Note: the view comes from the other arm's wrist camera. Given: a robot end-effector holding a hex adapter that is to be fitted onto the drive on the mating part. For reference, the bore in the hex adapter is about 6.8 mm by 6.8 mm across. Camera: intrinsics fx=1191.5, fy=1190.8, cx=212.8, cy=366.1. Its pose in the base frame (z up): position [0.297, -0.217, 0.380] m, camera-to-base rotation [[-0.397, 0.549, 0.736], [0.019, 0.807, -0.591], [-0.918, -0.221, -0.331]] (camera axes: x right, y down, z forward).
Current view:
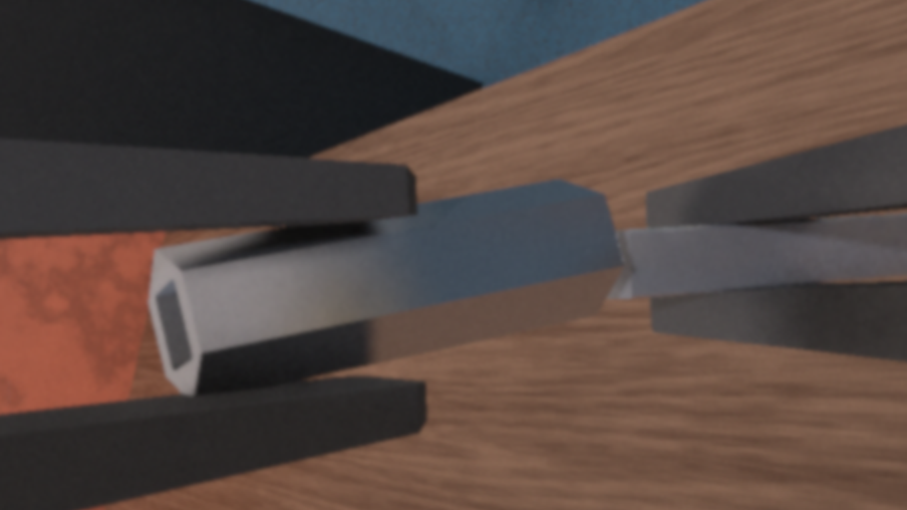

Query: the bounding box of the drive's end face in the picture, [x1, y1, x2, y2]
[587, 229, 632, 299]

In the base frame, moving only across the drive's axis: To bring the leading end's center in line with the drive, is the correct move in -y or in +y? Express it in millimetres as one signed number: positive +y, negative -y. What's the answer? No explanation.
+1.4

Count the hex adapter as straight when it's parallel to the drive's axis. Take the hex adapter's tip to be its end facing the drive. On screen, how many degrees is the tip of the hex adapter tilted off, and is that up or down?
6°, up

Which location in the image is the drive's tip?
(609, 265)

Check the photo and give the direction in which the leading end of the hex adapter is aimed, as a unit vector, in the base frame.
[-0.25, -0.32, -0.91]

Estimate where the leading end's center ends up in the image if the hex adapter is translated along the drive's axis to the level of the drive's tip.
(609, 244)

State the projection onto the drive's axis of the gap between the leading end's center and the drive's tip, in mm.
3.2

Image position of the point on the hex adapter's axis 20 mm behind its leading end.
(389, 283)

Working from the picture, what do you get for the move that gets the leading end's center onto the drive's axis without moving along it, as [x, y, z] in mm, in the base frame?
[1.2, 1.4, -0.6]

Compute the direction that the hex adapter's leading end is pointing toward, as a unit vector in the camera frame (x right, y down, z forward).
[0.93, -0.20, 0.30]

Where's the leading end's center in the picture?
(580, 246)

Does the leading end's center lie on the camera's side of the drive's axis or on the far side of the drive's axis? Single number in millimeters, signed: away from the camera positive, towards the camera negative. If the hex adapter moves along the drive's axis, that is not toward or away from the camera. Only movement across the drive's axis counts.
-0.1

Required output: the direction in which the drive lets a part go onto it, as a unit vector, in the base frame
[-0.19, -0.24, -0.95]

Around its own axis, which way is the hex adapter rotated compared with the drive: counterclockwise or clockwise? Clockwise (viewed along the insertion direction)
Counterclockwise

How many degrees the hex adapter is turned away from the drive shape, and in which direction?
13° counterclockwise

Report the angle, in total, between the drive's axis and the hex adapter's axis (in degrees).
6
